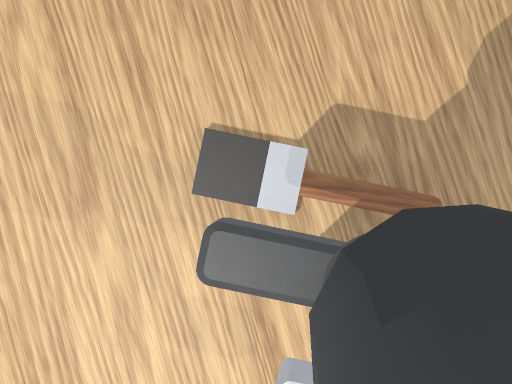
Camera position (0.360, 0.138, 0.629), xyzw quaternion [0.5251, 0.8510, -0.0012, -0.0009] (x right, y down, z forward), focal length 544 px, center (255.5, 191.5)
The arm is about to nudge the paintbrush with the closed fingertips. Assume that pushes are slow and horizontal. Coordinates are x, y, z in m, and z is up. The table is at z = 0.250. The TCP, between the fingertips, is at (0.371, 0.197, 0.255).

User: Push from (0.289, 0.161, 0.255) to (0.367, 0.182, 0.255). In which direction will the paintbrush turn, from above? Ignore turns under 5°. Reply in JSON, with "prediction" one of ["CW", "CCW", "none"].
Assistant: {"prediction": "CW"}
